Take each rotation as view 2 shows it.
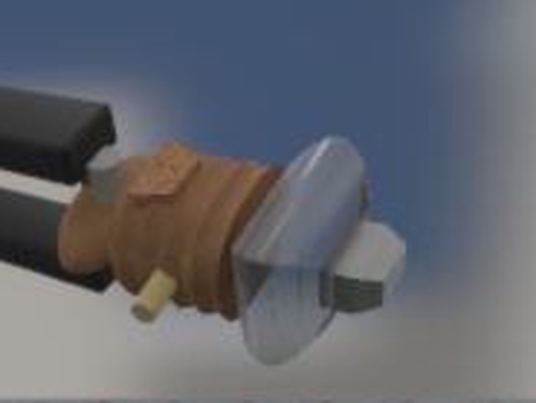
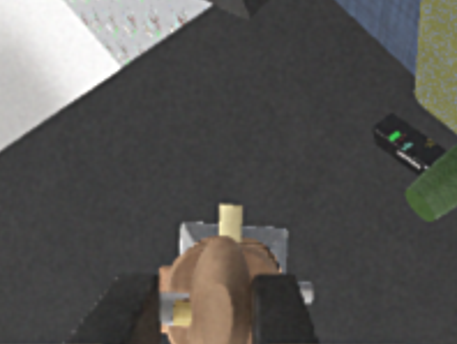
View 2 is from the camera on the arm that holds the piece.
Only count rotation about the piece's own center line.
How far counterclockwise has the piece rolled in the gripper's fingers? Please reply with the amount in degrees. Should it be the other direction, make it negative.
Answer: -4
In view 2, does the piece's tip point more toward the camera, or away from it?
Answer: Away
